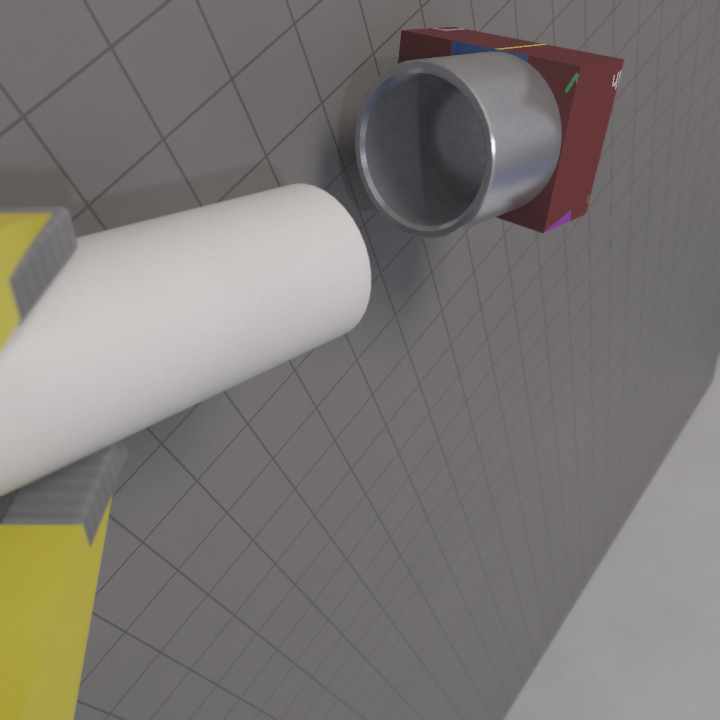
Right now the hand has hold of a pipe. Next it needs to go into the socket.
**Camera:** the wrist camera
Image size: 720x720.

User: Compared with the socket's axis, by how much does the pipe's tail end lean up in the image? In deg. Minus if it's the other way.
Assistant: 0.0

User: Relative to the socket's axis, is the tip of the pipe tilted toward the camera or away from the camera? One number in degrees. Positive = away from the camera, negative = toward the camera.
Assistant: 0.0

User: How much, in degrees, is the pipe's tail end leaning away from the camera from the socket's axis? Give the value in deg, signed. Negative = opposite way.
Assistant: 0.0

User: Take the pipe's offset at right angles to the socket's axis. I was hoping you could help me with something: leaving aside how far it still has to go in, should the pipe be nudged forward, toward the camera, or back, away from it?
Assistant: forward

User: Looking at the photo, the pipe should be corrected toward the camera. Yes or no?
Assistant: Yes

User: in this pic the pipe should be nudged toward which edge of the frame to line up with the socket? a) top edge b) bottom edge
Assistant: a

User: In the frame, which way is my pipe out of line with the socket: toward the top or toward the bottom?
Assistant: bottom

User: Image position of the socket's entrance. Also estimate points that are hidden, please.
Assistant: (419, 153)

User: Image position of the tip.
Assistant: (311, 262)

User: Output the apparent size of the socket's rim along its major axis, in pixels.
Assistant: 154 px

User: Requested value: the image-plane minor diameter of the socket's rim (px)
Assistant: 119 px

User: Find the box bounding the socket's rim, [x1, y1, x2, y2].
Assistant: [362, 73, 482, 226]

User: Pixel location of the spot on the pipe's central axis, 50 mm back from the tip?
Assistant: (89, 342)

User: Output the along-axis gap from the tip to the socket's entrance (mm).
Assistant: 40 mm

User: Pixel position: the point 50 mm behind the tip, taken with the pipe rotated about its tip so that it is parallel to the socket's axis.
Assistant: (89, 342)

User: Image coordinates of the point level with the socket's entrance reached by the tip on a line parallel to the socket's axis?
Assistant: (426, 221)
